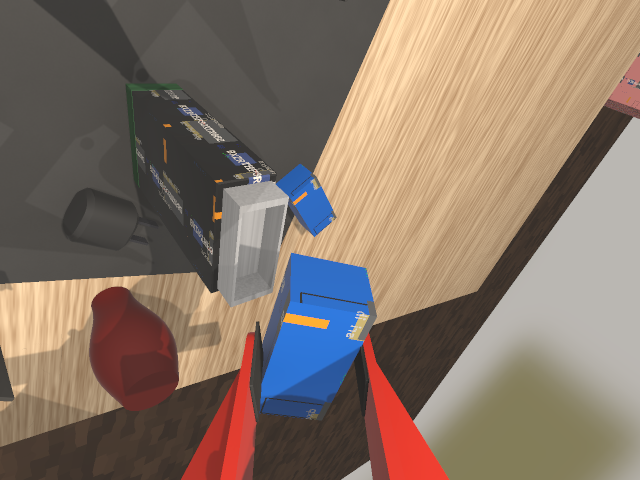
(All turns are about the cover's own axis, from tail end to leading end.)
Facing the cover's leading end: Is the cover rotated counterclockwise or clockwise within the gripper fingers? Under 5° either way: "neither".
Counterclockwise
